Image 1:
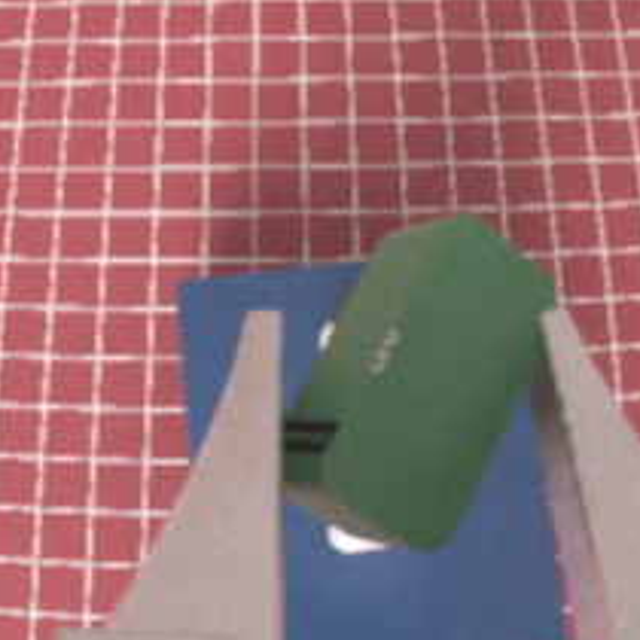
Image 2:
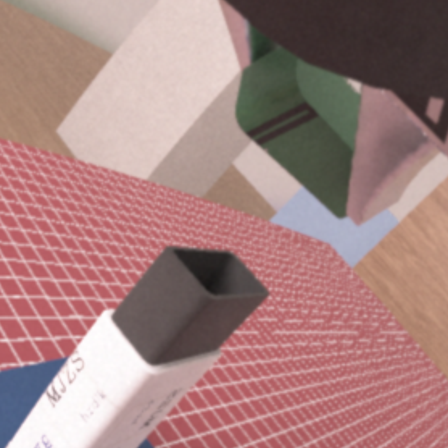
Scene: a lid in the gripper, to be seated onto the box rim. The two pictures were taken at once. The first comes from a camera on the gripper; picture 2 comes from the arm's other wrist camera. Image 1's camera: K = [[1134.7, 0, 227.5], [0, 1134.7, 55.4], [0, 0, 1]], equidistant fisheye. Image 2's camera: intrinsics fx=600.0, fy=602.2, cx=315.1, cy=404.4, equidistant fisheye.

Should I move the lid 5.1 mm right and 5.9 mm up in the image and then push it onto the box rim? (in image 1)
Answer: Not yet. Tilt the lid's top 28° left and 11° up in the image, pivoting on its leading end. Twist it 35° counterclockwise, as seen from its top. Then make that move, and slide it straight on.
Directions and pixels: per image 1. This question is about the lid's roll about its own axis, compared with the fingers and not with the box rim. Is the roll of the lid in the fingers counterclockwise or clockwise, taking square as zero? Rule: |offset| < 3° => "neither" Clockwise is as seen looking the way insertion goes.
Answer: clockwise
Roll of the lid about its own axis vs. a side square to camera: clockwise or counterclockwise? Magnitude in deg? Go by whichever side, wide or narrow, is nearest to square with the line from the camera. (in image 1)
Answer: clockwise, 33°
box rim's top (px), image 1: (398, 390)
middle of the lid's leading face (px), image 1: (383, 383)
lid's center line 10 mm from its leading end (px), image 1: (428, 381)
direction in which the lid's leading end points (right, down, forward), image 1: [-0.41, 0.27, 0.87]
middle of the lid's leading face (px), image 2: (296, 144)
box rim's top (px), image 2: (222, 272)
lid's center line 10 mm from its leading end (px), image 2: (335, 126)
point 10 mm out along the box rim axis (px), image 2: (250, 240)
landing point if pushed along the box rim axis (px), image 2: (196, 254)
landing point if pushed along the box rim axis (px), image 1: (366, 429)
